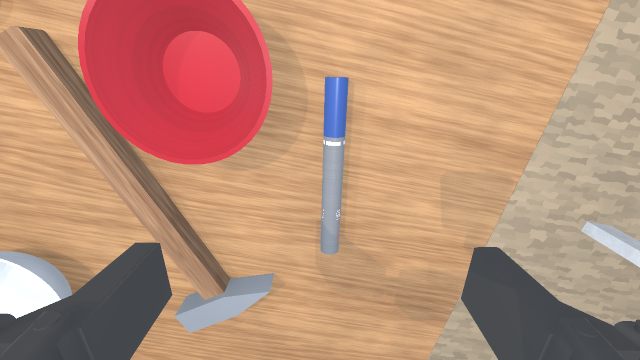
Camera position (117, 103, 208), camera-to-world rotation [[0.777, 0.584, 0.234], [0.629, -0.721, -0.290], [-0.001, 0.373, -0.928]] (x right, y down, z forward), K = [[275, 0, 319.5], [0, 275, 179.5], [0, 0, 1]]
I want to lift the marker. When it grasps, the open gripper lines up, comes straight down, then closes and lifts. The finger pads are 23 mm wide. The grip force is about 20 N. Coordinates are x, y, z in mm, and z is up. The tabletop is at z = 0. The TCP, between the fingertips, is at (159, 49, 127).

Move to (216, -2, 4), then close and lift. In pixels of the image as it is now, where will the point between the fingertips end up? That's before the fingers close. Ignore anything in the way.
(332, 244)

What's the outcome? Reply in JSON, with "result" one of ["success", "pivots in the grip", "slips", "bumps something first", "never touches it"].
{"result": "success"}

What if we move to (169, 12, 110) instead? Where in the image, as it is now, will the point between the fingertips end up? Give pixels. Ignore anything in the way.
(284, 307)

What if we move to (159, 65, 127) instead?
(345, 243)
